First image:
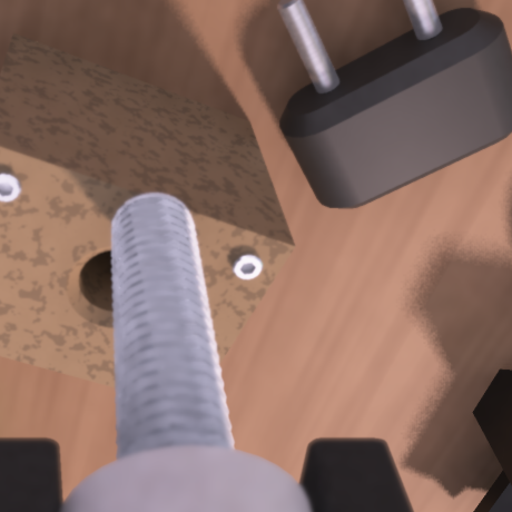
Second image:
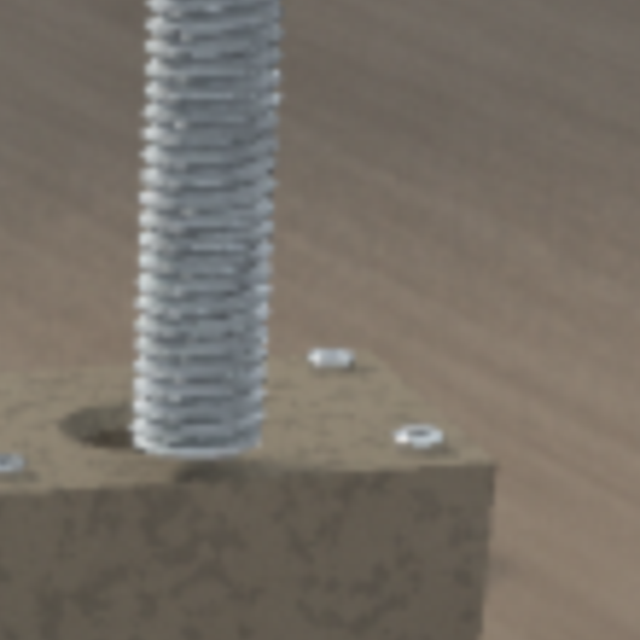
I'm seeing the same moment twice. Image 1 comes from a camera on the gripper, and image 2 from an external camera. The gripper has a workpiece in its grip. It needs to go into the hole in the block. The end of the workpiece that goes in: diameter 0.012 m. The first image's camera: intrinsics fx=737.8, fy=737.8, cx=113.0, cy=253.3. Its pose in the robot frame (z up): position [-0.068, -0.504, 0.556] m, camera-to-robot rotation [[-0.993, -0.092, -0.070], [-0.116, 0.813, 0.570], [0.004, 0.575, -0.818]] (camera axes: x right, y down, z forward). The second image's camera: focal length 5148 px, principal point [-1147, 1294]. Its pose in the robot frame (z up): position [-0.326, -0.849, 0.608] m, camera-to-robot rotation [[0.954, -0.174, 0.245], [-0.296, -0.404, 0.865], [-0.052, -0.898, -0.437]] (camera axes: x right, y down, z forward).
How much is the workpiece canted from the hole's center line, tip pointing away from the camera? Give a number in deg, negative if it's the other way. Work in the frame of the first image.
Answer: -1
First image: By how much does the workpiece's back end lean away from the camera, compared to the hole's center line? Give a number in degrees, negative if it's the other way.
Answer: 1
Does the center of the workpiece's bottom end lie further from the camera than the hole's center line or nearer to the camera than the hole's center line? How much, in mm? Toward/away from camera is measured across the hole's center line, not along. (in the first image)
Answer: Nearer, 13.5 mm
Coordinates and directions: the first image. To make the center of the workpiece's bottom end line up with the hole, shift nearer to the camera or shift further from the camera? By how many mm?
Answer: Further, 13.5 mm
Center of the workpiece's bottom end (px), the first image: [152, 225]
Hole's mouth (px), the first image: [117, 288]
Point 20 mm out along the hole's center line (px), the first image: [119, 379]
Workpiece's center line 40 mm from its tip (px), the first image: [175, 447]
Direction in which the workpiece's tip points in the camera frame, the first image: [-0.01, -0.59, 0.81]
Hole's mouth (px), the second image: [147, 427]
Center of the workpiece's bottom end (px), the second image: [197, 441]
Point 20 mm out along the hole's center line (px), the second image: [159, 216]
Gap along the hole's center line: 2.8 mm
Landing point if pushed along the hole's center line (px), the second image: [195, 471]
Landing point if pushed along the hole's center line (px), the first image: [151, 215]
